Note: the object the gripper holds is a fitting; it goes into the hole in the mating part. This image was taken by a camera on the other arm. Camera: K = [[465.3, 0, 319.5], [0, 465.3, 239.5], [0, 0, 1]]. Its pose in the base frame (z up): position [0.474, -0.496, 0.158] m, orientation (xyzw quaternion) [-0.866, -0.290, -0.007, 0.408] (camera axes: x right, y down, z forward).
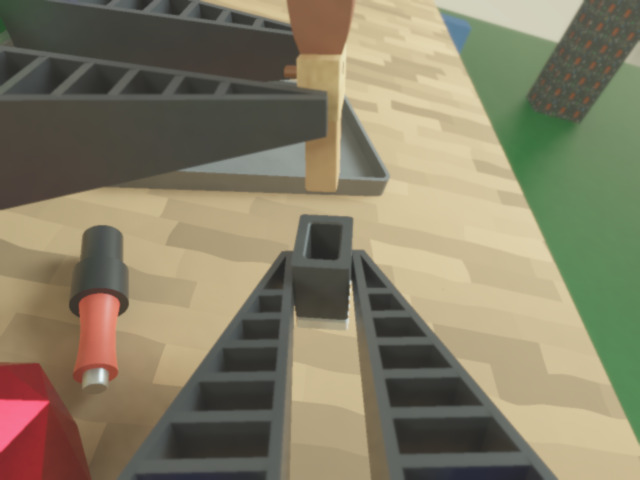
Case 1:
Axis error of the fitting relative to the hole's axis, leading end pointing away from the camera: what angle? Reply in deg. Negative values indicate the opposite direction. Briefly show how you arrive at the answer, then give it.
Leading end at [323, 181]
30 mm back along its center line: [323, 77]
If it were straight, that would be at [321, 85]
The difference has a component of 10.9 px farther from the camera
At about 1.72 px/mm, that's 10.9 / 1.72 = 6.3 mm
Its tail end leans asin(6.3 / 30) = 12° that way, so its leading end points closer to the camera
=> -12
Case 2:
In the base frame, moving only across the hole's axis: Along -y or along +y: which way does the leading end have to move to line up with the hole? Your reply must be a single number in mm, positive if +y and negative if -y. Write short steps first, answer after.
Move right ≈ -0.2 mm, along [0.82, 0.50, 0.27]
Move farther from the camera ≈ -11.8 mm, along [-0.52, 0.86, 0.00]
y: -0.2 × 0.5 + -11.8 × 0.86 = -10.2 mm
=> -10.2
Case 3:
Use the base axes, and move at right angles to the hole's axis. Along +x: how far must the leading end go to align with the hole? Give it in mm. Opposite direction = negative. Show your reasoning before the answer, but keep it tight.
Move right ≈ -0.2 mm, along [0.82, 0.50, 0.27]
Move farther from the camera ≈ -11.8 mm, along [-0.52, 0.86, 0.00]
x: -0.2 × 0.82 + -11.8 × -0.52 = 6.0 mm
=> +6.0
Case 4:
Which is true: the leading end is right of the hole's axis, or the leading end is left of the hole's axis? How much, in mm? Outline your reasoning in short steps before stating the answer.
Leading end at [323, 181], hole at [323, 239]
Gap along the axis ≈ 12.7 mm
Pushed straight in, it lands at [323, 214]
Its miss has a component of 0.5 px right
Scale that way ≈ 3.25 px/mm
Offset = 0.5 / 3.25 = 0.2 mm
=> Right, 0.2 mm
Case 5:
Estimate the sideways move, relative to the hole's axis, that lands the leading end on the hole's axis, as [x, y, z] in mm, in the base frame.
[6.0, -10.2, -0.1]
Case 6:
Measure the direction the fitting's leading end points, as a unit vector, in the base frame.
[0.31, -0.05, -0.95]
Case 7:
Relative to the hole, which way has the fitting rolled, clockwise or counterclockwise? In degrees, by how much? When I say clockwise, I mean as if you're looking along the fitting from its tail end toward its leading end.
0°
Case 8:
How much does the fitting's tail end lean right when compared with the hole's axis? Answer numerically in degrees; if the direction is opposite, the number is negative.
+1
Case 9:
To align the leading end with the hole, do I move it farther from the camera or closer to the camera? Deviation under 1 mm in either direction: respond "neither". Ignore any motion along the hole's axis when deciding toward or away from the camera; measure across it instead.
Closer
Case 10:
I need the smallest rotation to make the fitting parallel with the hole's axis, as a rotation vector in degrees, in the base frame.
[11, 5, 3]
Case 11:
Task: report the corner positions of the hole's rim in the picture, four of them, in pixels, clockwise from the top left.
[310, 221], [341, 223], [338, 259], [304, 257]
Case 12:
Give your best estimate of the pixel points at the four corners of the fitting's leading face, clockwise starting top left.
[311, 171], [338, 172], [335, 192], [306, 191]
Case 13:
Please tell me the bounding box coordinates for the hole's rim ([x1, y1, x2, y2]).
[304, 221, 341, 259]
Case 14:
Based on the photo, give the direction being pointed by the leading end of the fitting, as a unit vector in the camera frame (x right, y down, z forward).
[0.00, 0.85, 0.52]
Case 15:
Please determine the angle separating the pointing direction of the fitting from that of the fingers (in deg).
90°
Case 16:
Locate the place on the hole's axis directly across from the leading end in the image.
[323, 207]
